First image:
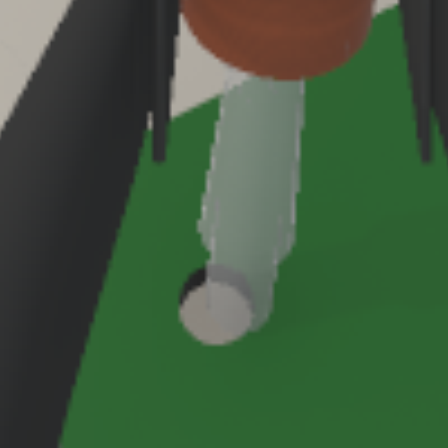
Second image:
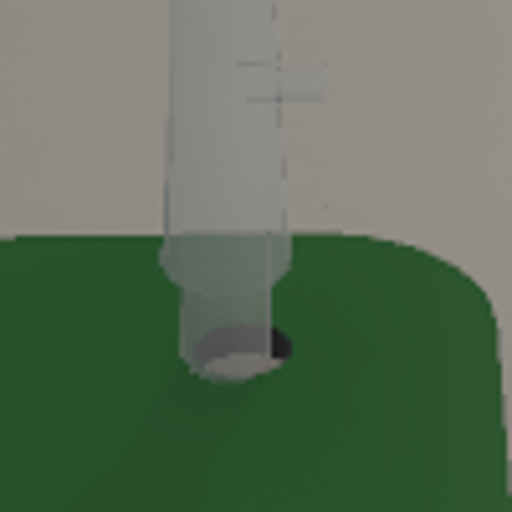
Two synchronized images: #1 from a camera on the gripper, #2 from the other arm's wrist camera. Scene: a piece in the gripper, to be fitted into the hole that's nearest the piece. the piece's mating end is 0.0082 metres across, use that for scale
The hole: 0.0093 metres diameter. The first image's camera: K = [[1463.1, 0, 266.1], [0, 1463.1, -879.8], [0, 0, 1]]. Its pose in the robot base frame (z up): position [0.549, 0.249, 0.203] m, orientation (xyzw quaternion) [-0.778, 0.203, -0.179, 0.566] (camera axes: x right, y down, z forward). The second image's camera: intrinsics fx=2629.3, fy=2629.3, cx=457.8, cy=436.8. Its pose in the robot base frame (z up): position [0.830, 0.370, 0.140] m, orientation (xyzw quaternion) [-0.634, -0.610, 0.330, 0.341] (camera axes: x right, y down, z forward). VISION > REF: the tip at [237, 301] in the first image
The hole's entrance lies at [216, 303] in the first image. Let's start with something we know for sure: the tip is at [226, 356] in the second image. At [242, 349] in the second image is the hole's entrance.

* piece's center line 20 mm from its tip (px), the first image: [254, 166]
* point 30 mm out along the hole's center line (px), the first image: [226, 119]
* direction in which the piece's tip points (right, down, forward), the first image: [-0.10, 0.97, 0.20]
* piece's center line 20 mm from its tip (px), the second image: [225, 175]
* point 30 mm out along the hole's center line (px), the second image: [226, 56]
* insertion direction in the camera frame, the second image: [0.00, 0.84, 0.55]
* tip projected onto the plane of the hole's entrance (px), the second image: [226, 361]
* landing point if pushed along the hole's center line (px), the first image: [237, 304]

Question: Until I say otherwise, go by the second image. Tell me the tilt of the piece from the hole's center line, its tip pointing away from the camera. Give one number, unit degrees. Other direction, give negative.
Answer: 6

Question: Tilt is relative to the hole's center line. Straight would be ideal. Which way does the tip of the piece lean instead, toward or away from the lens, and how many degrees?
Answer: Away from the lens, 6°

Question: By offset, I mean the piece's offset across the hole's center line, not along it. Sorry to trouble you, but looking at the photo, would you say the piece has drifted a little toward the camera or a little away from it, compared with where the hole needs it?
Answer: toward

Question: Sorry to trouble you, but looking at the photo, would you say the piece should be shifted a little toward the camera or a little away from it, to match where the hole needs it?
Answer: away
